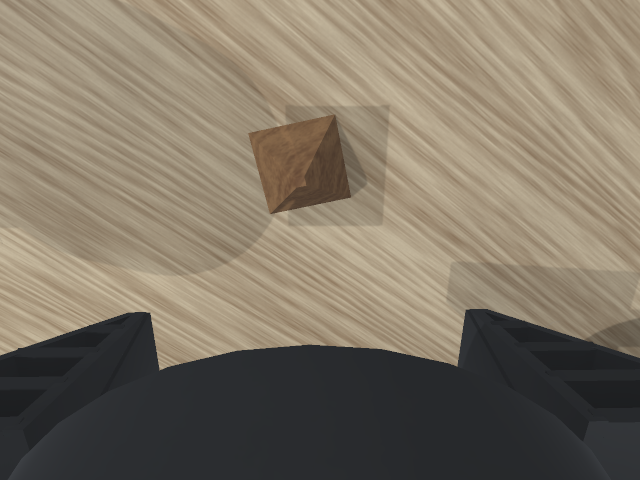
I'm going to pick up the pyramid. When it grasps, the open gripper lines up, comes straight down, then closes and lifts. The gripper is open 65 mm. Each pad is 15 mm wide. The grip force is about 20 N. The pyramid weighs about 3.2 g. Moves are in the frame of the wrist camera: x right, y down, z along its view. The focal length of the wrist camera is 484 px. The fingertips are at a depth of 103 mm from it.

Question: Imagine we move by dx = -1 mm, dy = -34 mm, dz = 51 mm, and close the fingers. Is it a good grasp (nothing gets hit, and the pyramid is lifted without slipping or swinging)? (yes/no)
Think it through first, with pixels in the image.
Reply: Open fingertips: (207, 201) and (411, 200)
Their height above the table: 12 mm
Way in: clear.
The fingers overlap it by 6 mm from their tips.
They meet a corner or a slope.
That's too steep for friction to hold.
Answer: no
